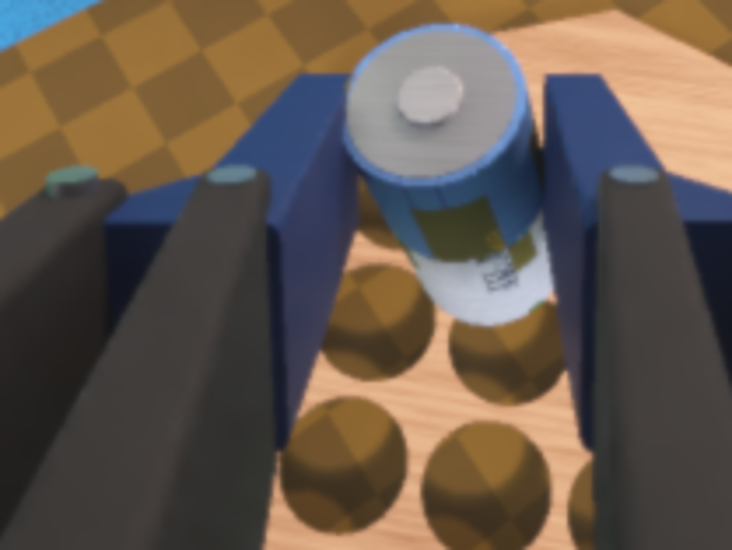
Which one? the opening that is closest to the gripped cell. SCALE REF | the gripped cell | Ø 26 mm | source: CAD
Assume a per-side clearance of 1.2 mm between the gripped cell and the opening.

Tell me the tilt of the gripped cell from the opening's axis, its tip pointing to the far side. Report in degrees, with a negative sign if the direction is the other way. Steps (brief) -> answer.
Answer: Tip at (491, 253)
50 mm back along its center line: (430, 100)
If it were straight, that would be at (495, 115)
The difference has a component of 14.7 px to the far side
At about 6.58 px/mm, that's 14.7 / 6.58 = 2.2 mm
Its tail end leans asin(2.2 / 50) = 3° that way, so its tip points to the near side
Answer: -3
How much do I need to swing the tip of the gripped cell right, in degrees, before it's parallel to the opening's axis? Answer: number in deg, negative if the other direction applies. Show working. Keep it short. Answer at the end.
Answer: Tip at (491, 253)
50 mm back along its center line: (430, 100)
If it were straight, that would be at (495, 115)
The difference has a component of 66.2 px left
At about 7.48 px/mm, that's 66.2 / 7.48 = 8.9 mm
Its tail end leans asin(8.9 / 50) = 10° that way, so its tip points right
Answer: -10
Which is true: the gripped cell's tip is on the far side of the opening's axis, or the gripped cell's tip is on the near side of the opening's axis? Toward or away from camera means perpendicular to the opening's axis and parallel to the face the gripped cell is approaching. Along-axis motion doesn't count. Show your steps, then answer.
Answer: Tip at (491, 253), opening at (509, 342)
Gap along the axis ≈ 66.4 mm
Pushed straight in, it lands at (488, 357)
Its miss has a component of 16.5 px to the near side
Scale that way ≈ 4.37 px/mm
Offset = 16.5 / 4.37 = 3.8 mm
Answer: Near side
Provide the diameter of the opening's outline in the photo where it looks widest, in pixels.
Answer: 124 px
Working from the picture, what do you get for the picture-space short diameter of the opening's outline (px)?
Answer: 121 px
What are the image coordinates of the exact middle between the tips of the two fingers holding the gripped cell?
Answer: (450, 149)
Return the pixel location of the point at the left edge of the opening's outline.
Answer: (448, 338)
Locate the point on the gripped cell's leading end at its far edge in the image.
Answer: (496, 186)
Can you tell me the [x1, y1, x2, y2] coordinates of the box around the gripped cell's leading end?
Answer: [419, 186, 565, 325]
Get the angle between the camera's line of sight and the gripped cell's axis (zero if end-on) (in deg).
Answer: 26 degrees
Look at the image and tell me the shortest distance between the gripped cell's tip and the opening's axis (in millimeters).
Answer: 5.9 mm
